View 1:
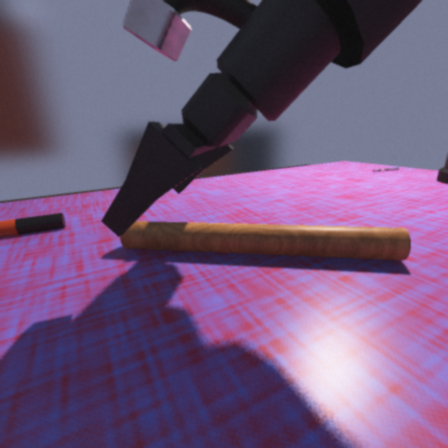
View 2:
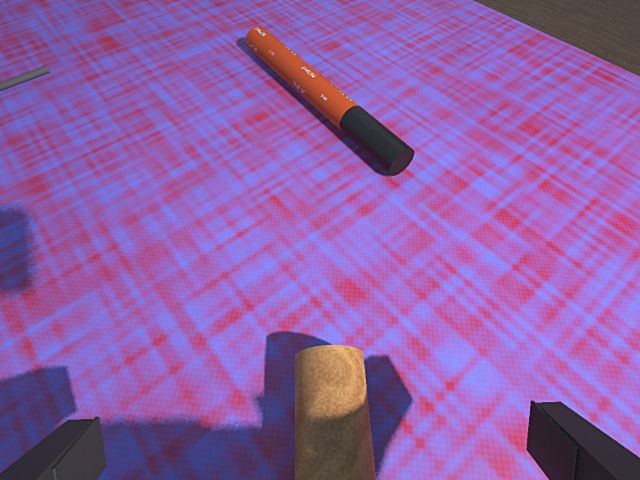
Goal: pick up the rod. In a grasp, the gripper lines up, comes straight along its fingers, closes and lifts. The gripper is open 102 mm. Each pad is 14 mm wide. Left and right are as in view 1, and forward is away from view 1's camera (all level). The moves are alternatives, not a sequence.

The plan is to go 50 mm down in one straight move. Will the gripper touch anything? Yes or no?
Yes

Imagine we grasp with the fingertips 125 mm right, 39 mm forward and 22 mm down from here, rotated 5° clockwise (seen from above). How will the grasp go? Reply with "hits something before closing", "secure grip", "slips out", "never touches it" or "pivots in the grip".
hits something before closing

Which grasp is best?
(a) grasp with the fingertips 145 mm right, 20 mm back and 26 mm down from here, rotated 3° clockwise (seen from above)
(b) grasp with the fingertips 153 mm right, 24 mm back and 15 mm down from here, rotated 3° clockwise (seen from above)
(a)

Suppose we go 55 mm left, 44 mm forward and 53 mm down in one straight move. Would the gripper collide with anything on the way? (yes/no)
yes

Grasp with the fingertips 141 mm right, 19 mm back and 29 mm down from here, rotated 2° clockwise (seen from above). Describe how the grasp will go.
It's held firmly, and lifts cleanly.

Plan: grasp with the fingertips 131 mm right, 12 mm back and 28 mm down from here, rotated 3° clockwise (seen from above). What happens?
It's held firmly, and lifts cleanly.

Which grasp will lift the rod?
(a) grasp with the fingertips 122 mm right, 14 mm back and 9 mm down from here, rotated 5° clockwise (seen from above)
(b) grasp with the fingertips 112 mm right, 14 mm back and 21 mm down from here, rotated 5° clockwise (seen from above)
(b)

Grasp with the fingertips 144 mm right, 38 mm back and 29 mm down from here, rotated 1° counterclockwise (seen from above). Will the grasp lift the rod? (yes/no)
yes

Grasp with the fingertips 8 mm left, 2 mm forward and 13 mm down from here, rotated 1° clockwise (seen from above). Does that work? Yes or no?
No

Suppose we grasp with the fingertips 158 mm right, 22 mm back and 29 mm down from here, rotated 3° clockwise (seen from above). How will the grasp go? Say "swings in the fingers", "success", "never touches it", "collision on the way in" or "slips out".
success
